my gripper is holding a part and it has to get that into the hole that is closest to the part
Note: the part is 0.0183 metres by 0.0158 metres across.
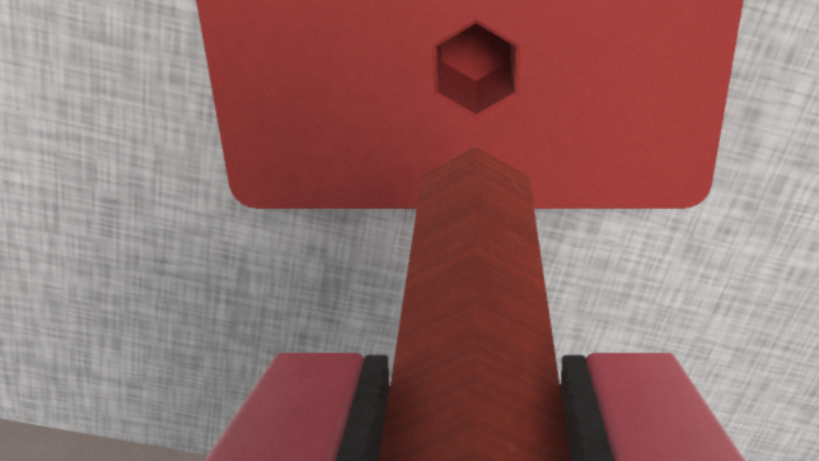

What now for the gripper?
It's lined up and straight, so slide it straight in.

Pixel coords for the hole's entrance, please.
(476, 71)

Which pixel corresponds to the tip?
(475, 205)

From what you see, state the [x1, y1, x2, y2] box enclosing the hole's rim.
[436, 26, 516, 112]

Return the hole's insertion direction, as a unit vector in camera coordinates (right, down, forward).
[0.00, -0.54, 0.84]

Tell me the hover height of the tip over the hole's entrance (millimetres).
73.5 mm

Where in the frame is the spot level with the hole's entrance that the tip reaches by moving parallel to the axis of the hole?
(475, 70)

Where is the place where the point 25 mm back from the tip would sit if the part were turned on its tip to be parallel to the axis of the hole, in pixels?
(475, 289)
